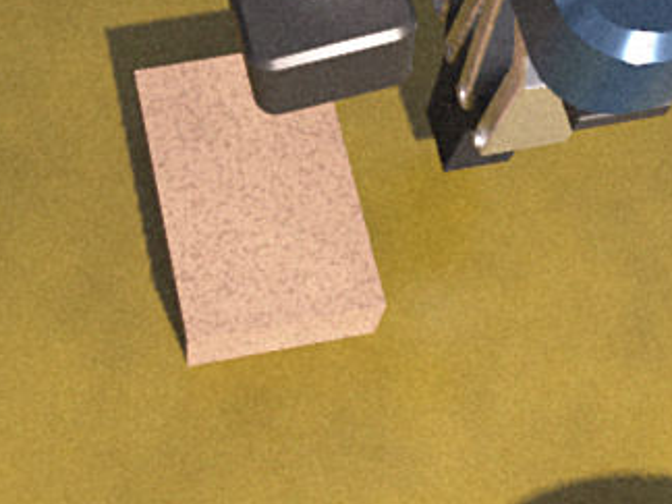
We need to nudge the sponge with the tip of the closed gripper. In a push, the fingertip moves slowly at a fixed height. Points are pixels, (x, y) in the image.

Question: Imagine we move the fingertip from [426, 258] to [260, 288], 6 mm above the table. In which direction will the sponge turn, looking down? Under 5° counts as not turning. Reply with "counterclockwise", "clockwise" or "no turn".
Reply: clockwise
